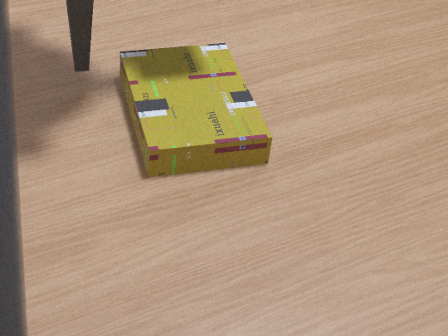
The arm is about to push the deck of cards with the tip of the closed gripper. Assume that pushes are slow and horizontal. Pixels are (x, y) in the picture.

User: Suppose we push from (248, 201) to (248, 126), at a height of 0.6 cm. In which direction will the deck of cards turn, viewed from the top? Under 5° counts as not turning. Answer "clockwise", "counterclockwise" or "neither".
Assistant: counterclockwise
